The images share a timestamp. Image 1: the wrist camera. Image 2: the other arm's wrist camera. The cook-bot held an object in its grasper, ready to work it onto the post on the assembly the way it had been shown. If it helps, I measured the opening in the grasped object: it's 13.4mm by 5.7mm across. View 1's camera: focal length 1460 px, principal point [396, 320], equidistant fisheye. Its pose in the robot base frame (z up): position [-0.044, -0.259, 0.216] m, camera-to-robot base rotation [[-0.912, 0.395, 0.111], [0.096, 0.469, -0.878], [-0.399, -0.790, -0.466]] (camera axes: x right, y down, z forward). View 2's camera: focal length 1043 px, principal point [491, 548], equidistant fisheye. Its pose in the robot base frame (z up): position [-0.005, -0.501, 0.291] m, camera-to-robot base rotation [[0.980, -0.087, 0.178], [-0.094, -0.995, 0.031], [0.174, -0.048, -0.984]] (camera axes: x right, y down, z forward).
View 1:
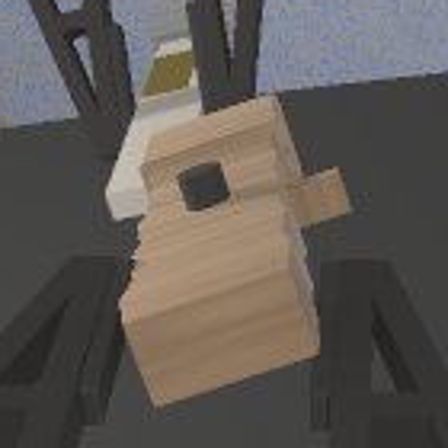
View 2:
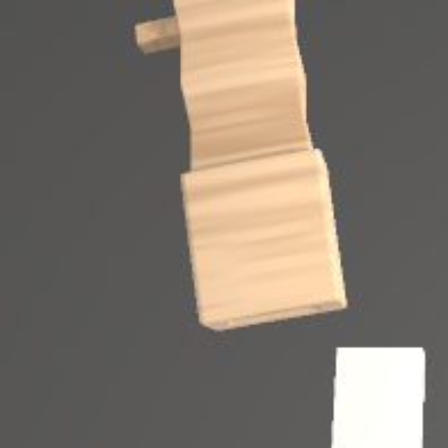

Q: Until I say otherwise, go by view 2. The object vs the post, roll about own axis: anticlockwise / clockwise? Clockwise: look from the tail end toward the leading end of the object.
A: anticlockwise

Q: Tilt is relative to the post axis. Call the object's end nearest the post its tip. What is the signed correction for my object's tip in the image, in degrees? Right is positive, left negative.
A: -11.8°

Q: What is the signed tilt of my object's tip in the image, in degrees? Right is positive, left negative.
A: 11.8°

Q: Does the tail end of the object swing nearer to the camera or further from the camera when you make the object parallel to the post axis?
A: further

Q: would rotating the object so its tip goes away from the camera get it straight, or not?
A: no

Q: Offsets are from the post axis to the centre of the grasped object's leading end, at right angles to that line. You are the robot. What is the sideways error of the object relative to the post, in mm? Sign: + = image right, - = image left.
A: -16 mm

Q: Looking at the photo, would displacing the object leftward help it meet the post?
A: No

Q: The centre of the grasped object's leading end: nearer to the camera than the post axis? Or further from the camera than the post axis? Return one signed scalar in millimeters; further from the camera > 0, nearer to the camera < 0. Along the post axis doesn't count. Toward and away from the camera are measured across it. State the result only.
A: -4

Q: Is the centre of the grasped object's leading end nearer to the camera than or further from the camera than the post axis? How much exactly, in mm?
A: 4 mm nearer

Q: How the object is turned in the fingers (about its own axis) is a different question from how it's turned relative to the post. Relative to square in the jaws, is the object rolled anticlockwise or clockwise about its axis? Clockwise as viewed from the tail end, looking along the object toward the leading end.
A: anticlockwise

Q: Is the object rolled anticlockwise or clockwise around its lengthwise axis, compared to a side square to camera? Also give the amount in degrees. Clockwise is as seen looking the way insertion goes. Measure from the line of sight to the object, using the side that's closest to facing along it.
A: 7.3° clockwise
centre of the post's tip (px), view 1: [147, 199]
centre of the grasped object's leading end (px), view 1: [224, 152]
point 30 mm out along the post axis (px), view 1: [115, 304]
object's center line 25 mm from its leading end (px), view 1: [223, 189]
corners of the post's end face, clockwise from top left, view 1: [105, 194], [181, 177], [190, 204], [114, 220]
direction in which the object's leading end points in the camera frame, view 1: [-0.11, -0.31, 0.95]
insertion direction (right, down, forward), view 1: [0.00, -0.55, 0.84]
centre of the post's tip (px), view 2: [381, 351]
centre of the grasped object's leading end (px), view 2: [275, 315]
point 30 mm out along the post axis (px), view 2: [391, 167]
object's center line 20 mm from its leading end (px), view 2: [256, 181]
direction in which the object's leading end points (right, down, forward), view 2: [0.15, 0.98, 0.13]
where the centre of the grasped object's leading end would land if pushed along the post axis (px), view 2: [273, 338]
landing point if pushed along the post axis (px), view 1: [226, 141]

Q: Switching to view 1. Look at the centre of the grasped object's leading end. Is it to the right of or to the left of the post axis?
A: right

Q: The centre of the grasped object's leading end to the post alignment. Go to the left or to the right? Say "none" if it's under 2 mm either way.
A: left
